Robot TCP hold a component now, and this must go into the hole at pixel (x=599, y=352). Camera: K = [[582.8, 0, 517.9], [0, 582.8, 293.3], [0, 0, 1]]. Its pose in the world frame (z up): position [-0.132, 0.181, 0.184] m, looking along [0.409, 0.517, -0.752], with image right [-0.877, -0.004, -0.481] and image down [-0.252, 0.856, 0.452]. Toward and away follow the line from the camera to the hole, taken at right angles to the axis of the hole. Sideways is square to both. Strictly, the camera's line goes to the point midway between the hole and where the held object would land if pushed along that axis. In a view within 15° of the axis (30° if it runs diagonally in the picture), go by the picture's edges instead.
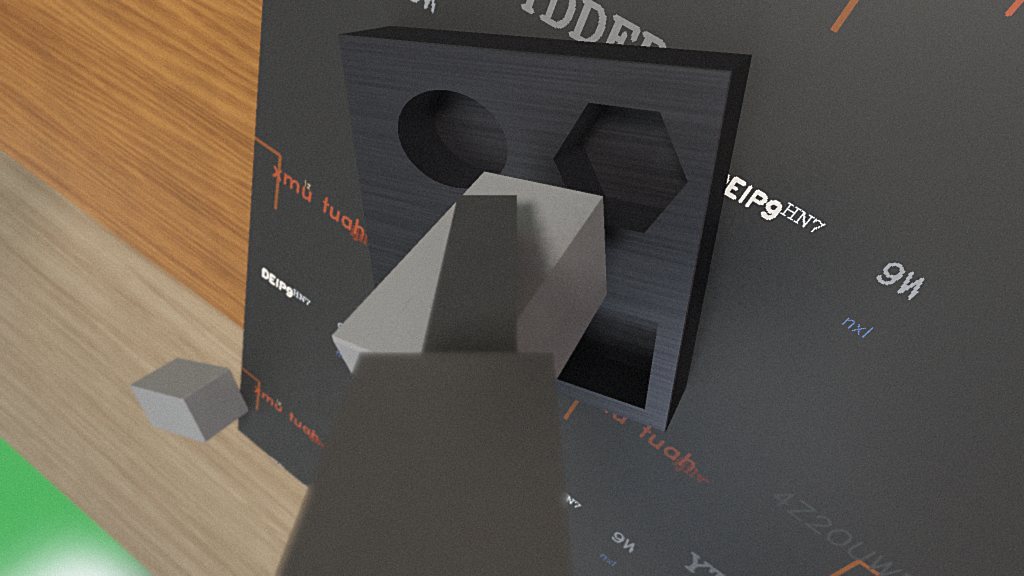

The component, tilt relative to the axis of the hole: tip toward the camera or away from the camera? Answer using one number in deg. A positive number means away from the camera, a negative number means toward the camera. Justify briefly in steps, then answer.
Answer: Tip at [548, 233]
10 mm back along its center line: [532, 254]
If it were straight, that would be at [532, 246]
The difference has a component of 7.2 px away from the camera
At about 2.85 px/mm, that's 7.2 / 2.85 = 2.5 mm
Its tail end leans asin(2.5 / 10) = 14° that way, so its tip points toward the camera
So: -14
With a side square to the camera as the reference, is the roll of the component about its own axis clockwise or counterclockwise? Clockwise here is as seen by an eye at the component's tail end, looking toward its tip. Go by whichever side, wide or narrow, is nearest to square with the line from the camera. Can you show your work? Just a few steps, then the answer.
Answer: Across its tip, its midline runs from [498, 220] to [603, 246]
Square to the camera, that would run from [501, 197] to [596, 268]
So it's rolled about 32° counterclockwise
So: counterclockwise
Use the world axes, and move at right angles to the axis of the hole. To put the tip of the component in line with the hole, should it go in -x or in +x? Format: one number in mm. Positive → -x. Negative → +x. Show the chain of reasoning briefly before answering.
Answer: Move right ≈ 37.1 mm, along [-0.85, 0.52, 0.00]
Move away from the camera ≈ 34.0 mm, along [0.52, 0.85, 0.00]
x: 37.1 × -0.85 + 34.0 × 0.52 = -13.9 mm
So: 13.9
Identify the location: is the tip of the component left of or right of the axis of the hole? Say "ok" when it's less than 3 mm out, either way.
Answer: left
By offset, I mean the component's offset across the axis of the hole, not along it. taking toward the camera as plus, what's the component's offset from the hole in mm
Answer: +34.0 mm
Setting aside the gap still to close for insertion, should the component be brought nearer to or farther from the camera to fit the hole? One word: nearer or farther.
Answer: farther
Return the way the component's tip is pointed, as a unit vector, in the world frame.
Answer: [-0.02, -0.28, -0.96]
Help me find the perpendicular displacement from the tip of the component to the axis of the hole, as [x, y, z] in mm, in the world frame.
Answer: [-13.9, 48.4, 0.0]
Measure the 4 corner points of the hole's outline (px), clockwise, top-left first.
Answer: [553, 293], [658, 322], [644, 409], [550, 377]
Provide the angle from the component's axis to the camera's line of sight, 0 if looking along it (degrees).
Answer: 49 deg
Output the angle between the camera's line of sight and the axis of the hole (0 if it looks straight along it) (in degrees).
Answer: 40 deg
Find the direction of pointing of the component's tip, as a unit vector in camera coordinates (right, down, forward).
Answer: [0.48, -0.67, 0.56]
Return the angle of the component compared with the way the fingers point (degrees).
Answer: 34 deg
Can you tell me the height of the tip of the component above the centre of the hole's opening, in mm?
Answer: 15.3 mm
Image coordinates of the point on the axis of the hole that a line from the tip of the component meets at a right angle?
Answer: [582, 376]
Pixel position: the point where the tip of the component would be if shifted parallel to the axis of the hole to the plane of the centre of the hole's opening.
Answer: [570, 214]
